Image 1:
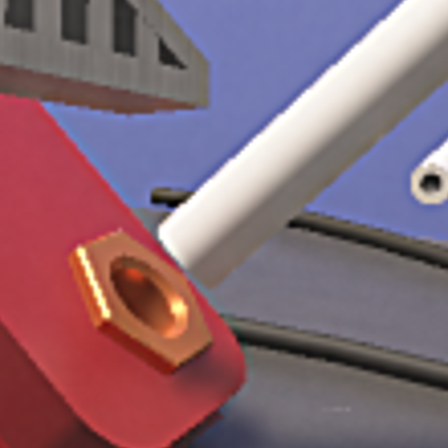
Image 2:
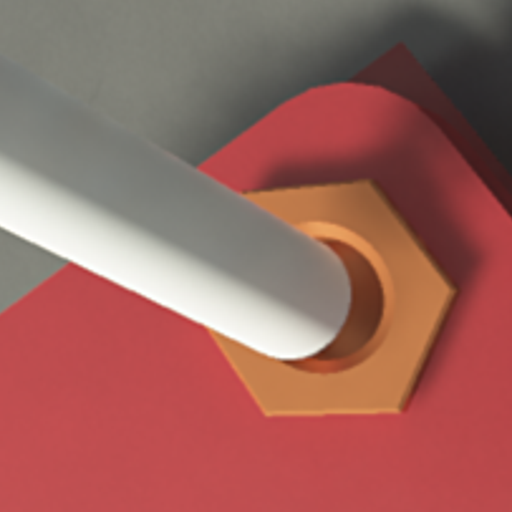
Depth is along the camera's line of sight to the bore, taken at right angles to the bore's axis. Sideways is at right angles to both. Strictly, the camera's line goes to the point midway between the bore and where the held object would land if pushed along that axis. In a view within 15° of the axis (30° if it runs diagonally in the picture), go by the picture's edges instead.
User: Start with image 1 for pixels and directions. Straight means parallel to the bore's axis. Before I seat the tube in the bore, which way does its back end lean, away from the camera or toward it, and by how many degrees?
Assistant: Away from the camera, by 16 degrees.

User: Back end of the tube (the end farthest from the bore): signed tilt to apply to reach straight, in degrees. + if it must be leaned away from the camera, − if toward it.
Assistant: -16°
